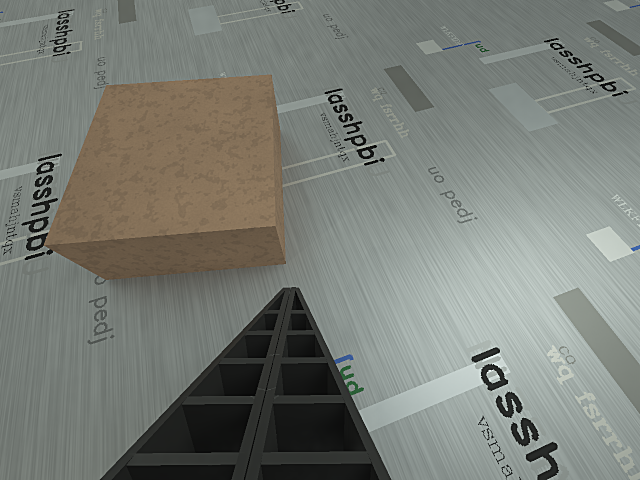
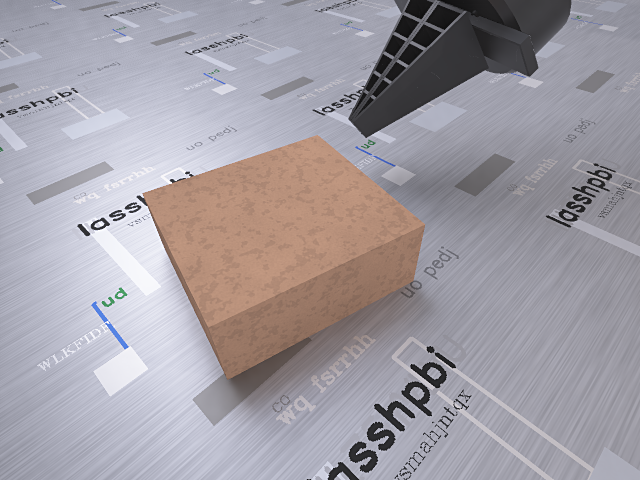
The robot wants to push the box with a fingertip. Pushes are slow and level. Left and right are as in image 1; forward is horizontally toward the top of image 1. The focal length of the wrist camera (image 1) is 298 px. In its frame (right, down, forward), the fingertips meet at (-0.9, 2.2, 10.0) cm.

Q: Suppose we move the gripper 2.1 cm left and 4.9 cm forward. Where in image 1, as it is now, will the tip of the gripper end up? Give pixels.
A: (245, 189)

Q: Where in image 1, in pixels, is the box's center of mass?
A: (193, 171)

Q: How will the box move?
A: It slides, and turns counterclockwise by about 15° (seen from above).
